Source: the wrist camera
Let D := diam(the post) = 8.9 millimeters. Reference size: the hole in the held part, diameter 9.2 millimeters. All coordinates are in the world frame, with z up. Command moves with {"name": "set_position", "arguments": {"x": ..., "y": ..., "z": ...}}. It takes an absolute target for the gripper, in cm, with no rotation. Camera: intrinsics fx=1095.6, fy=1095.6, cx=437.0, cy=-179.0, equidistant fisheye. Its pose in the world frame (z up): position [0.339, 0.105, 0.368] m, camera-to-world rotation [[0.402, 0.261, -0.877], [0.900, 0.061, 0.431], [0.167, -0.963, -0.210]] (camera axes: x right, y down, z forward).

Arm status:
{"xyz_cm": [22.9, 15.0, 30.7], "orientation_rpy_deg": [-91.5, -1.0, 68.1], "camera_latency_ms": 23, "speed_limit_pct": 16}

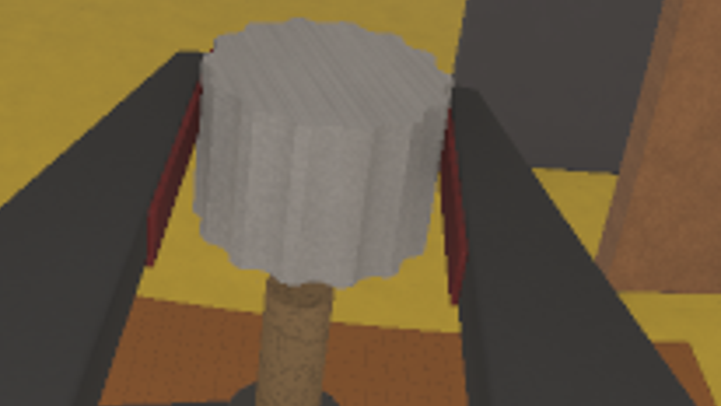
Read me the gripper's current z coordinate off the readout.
30.7 cm

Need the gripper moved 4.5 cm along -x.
{"name": "set_position", "arguments": {"x": 18.4, "y": 15.0, "z": 30.7}}
